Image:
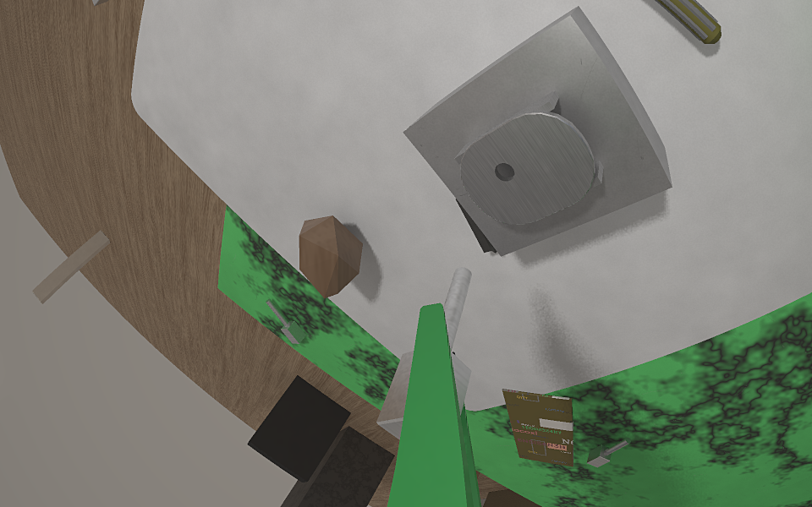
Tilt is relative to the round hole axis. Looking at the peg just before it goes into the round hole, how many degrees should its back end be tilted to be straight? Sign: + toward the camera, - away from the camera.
-5°
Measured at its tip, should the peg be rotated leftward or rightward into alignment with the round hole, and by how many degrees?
Rightward, 8°
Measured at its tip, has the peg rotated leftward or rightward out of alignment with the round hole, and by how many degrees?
Leftward, 8°
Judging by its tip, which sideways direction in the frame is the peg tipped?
Left
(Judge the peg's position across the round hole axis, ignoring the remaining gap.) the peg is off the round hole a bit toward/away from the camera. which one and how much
away, 13.7 mm
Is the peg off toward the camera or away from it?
away
